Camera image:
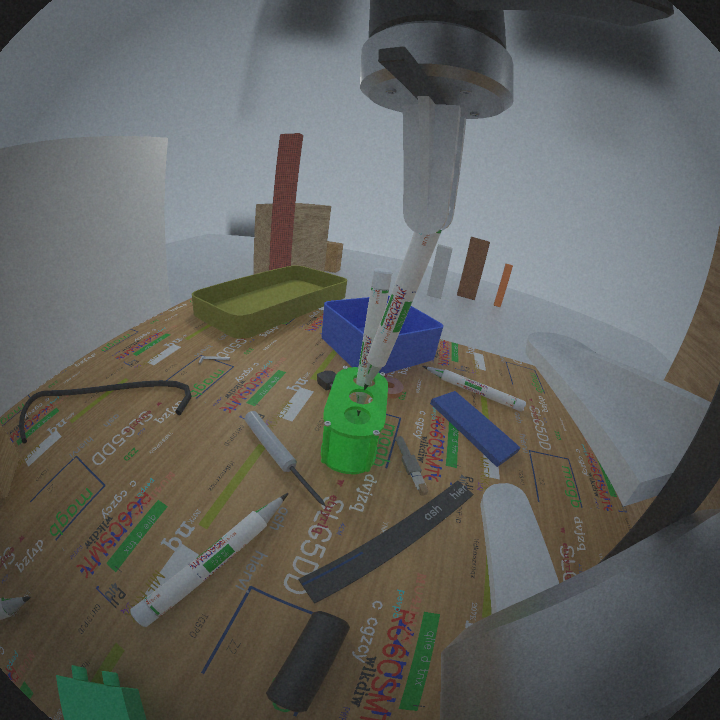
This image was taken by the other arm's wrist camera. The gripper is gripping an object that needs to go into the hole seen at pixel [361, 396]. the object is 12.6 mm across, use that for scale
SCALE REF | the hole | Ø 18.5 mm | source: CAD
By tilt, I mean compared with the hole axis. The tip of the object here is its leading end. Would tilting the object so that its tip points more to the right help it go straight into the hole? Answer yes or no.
yes
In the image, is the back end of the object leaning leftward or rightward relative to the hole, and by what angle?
Rightward, 9°
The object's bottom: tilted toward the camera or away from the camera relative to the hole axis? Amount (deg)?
away, 7°
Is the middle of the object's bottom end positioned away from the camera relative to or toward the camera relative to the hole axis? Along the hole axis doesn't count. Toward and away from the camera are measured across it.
toward
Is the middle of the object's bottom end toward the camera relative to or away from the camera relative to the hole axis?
toward
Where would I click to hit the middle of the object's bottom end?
(364, 389)
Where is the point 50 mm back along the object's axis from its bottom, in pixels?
(388, 330)
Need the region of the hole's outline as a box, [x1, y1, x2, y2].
[348, 388, 373, 404]
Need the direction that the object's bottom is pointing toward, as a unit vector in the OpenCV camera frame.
[-0.27, 0.75, 0.61]
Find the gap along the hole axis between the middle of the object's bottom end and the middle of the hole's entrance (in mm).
14.4 mm
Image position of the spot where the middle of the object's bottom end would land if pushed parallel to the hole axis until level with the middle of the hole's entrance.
(361, 405)
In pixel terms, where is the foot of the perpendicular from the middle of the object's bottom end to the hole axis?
(363, 380)
